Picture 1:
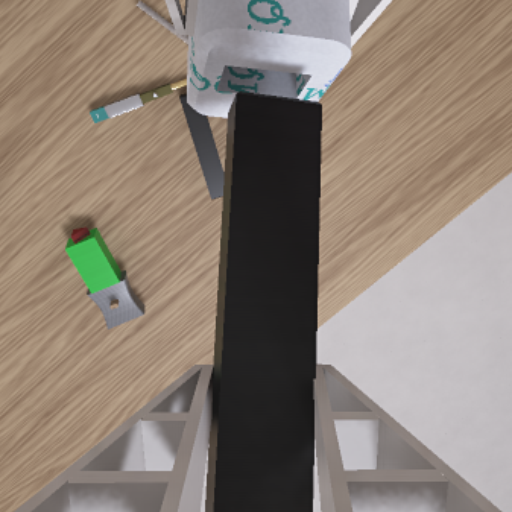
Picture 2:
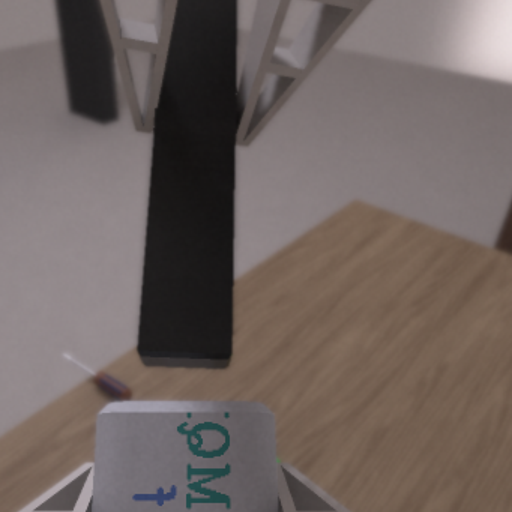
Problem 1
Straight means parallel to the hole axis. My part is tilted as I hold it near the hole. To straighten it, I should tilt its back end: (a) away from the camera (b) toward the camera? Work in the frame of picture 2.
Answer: b
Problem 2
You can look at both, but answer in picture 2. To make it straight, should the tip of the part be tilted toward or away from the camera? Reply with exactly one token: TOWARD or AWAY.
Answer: AWAY
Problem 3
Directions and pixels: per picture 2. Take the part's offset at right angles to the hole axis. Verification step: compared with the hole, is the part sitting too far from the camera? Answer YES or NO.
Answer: NO
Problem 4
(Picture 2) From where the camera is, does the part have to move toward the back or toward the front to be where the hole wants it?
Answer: back
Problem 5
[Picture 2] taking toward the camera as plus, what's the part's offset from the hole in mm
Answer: +6 mm
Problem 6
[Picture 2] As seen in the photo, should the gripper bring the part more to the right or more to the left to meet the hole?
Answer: It should bring it more to the right.
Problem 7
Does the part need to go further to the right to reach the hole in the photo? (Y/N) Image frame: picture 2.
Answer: Y
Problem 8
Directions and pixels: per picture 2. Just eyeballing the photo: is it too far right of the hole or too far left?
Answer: It's too far left.
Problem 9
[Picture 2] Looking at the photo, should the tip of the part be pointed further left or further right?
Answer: It should be pointed further right.
